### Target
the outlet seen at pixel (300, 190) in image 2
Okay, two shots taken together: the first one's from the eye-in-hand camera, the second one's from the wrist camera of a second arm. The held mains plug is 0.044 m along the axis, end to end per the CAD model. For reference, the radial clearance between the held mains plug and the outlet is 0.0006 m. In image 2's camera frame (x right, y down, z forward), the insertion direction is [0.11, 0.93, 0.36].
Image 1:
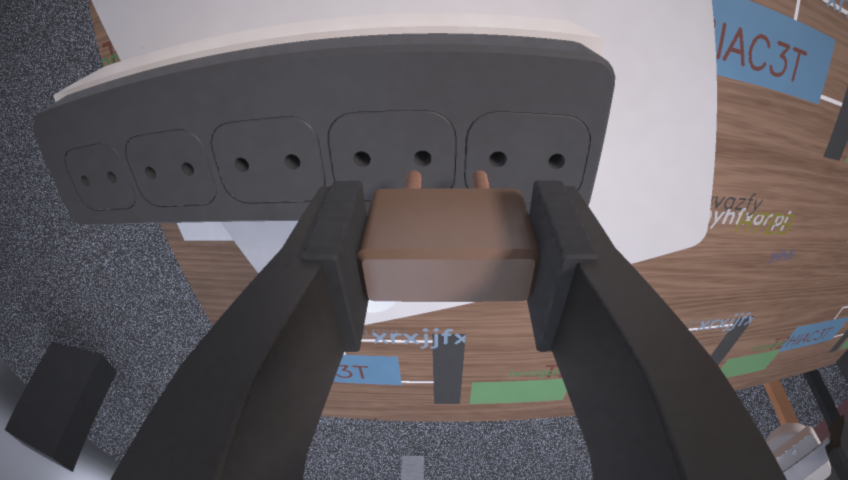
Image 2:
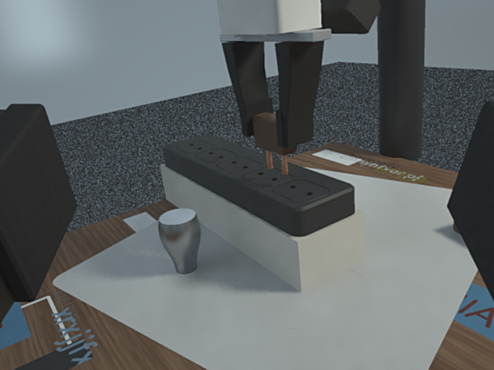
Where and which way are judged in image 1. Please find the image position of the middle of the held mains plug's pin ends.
[446, 176]
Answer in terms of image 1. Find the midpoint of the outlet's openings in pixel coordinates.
[527, 160]
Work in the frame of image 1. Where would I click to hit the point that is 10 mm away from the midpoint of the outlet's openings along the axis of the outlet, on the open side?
[534, 175]
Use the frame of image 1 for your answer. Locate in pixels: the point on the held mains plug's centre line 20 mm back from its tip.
[447, 214]
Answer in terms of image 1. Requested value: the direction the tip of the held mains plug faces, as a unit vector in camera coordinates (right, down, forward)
[0.02, -0.62, 0.78]
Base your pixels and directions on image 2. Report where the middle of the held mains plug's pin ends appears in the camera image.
[277, 171]
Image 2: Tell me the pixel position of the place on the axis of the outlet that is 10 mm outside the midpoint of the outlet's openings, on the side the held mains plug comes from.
[299, 177]
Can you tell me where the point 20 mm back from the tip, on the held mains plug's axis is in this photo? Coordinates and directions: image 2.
[275, 147]
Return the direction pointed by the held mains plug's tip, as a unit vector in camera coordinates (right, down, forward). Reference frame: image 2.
[0.10, 0.93, 0.35]
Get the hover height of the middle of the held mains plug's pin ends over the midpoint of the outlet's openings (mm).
8.9
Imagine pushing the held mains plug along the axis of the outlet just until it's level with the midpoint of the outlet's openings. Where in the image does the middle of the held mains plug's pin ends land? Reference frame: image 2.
[278, 182]
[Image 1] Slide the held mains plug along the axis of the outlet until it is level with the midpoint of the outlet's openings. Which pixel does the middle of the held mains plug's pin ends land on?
[446, 161]
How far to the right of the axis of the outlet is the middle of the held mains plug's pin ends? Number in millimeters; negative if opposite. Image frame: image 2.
-16.3
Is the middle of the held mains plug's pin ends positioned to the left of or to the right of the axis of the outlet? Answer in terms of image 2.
left
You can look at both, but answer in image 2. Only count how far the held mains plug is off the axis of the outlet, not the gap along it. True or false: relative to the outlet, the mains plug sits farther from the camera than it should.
True
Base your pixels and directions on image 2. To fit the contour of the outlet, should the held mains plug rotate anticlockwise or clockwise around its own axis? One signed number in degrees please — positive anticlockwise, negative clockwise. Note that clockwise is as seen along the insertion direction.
-1
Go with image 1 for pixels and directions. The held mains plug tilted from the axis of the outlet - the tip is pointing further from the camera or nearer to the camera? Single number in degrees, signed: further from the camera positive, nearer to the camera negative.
1
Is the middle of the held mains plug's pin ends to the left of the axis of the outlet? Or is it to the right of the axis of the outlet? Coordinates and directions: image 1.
left
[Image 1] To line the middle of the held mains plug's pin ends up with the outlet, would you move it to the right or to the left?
right
